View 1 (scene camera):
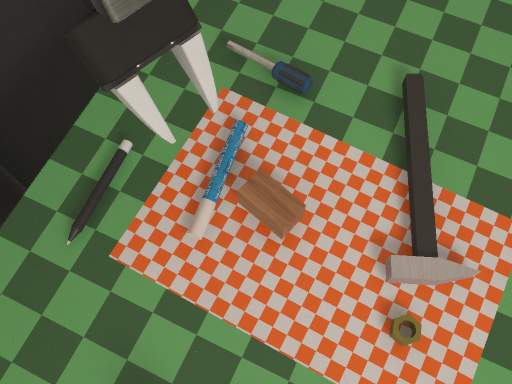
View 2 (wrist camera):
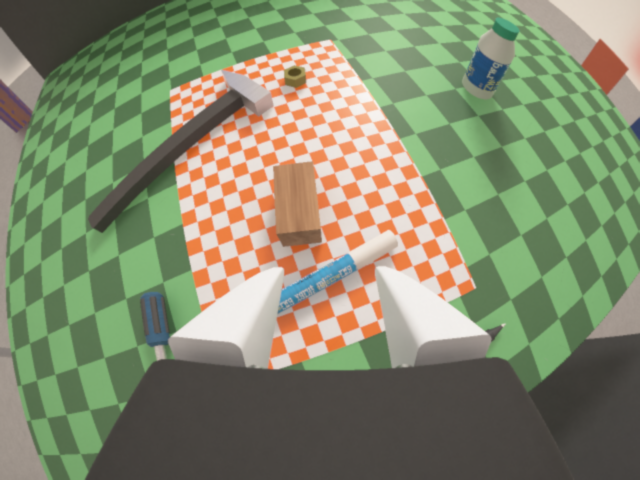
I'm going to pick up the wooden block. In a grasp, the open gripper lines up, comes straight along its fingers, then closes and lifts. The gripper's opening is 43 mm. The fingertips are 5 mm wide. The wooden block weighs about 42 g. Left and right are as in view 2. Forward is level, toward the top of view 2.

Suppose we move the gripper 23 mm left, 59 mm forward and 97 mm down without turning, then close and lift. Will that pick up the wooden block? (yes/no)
yes
